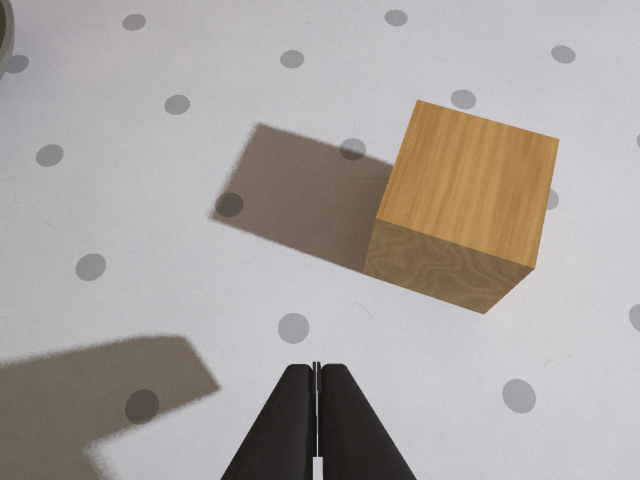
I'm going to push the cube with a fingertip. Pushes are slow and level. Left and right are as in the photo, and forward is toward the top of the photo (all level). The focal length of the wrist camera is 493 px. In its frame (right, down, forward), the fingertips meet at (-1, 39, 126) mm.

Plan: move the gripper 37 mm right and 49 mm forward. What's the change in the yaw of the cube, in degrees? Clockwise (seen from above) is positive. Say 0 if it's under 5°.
0

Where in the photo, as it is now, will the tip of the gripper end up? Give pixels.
(440, 221)

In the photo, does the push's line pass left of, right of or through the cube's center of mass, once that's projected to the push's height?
Through it
